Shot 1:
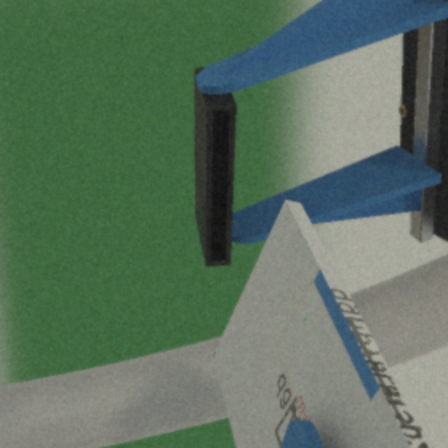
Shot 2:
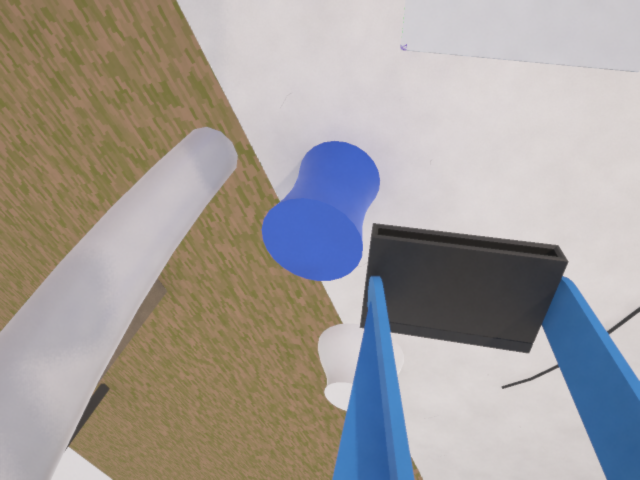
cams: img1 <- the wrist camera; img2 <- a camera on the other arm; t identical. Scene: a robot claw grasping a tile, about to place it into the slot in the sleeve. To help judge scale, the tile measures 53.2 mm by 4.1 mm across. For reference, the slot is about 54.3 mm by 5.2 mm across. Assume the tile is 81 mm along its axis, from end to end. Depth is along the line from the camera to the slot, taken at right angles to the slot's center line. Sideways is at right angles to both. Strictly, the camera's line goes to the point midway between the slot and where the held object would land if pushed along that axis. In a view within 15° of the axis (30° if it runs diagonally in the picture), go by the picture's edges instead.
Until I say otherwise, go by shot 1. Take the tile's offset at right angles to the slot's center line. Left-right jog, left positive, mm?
1.8 mm

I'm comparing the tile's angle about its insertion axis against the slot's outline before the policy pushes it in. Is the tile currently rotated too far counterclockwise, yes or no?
No.

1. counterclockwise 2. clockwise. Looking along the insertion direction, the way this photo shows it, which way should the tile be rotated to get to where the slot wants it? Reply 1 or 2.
1

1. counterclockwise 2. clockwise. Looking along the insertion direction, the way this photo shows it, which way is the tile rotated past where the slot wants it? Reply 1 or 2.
2

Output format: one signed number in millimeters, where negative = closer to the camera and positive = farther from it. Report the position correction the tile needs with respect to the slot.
-2.3

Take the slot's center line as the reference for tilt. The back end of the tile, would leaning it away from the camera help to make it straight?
No

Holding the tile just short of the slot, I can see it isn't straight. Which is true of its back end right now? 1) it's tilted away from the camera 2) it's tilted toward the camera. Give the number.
1

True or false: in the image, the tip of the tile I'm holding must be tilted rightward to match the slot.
True
